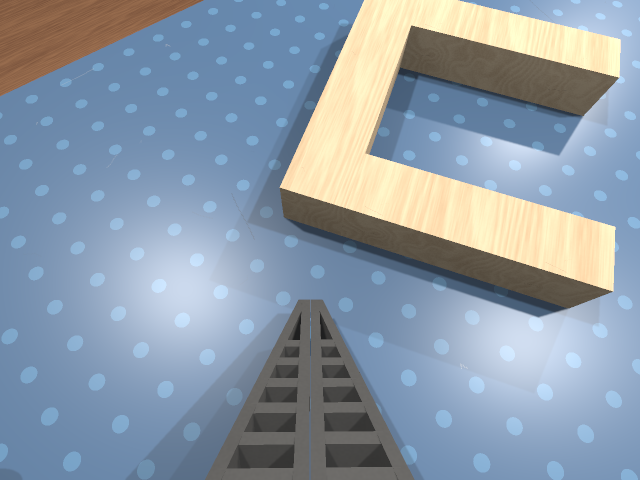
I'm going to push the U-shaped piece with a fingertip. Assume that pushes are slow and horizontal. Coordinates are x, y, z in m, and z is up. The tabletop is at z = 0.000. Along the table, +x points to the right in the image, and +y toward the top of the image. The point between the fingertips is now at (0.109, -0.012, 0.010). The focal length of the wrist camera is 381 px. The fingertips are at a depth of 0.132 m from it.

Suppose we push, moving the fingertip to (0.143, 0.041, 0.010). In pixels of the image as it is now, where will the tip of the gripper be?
(395, 180)

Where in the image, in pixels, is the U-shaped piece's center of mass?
(434, 117)

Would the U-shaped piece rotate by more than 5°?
No

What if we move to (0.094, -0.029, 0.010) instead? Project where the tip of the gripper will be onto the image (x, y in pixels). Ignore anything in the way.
(263, 361)

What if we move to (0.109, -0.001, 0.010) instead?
(310, 279)

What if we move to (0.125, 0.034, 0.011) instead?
(350, 195)

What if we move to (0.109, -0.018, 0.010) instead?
(310, 328)
